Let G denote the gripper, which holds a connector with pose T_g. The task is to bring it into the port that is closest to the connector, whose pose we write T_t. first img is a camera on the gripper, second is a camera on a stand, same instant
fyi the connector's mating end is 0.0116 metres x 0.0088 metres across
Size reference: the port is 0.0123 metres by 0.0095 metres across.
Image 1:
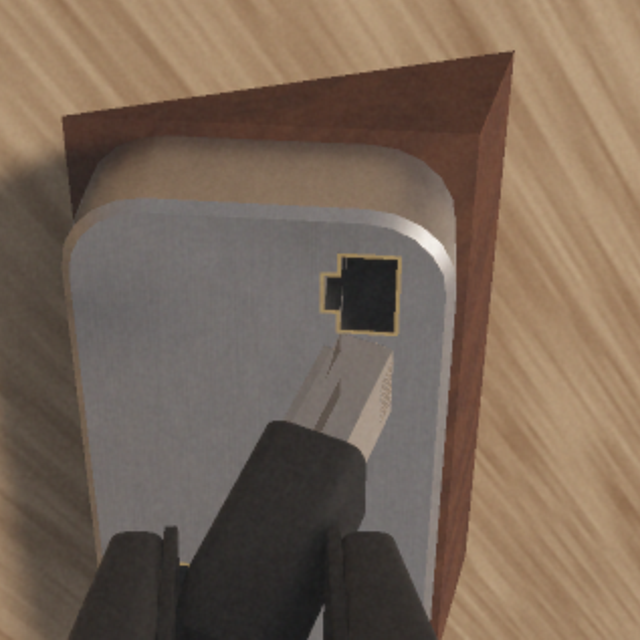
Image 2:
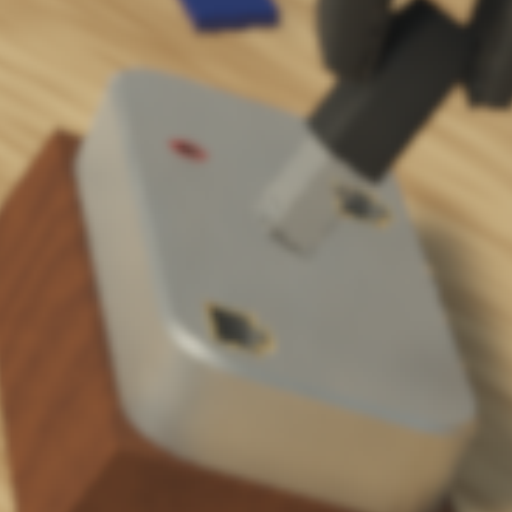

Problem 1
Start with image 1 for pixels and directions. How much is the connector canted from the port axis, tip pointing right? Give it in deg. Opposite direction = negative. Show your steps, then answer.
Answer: Tip at (366, 371)
30 mm back along its center line: (262, 576)
If it were straight, that would be at (353, 568)
The difference has a component of 91.4 px left
At about 9.71 px/mm, that's 91.4 / 9.71 = 9.4 mm
Its tail end leans asin(9.4 / 30) = 18° that way, so its tip points right
=> 18

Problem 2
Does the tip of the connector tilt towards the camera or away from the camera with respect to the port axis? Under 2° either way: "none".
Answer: Towards

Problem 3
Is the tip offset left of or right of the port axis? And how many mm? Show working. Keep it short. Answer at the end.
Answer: Tip at (366, 371), port at (368, 295)
Gap along the axis ≈ 17.8 mm
Pushed straight in, it lands at (372, 280)
Its miss has a component of 3.6 px right
Scale that way ≈ 7.61 px/mm
Offset = 3.6 / 7.61 = 0.5 mm
=> Right, 0.5 mm

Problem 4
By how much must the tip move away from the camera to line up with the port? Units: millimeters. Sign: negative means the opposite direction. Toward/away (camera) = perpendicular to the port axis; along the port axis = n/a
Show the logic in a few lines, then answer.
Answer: Image 1: tip at (366, 371), port at (368, 295)
Image 2: tip at (276, 234), port at (233, 328)
Let g be the gap along the axis, d the offset away from image 1's camera, and s the offset to the right in image 1
s ≈ 0.5 mm
In image 1 it looks 9.1 mm out along the axis: 0.62 g + 0.78 d = 9.1
In image 2 it looks 15.3 mm out along the axis: 0.92 g + 0.38 d - 0.11 s = 15.3
Solving: g = 17.7 mm, d = -2.4 mm
=> 2.4

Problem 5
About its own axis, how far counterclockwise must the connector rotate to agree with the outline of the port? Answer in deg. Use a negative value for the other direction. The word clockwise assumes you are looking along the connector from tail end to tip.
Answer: 1
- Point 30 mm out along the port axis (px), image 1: (356, 458)
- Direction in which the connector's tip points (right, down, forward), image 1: [0.42, -0.61, 0.67]
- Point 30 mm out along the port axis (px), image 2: (308, 156)
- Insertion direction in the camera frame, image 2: [-0.38, 0.78, 0.49]
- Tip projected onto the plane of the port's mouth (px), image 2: (232, 335)

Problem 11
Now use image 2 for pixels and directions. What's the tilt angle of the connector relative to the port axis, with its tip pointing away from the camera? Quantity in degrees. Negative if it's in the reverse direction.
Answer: -14

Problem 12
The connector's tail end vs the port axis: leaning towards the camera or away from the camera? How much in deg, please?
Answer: Away, 14°
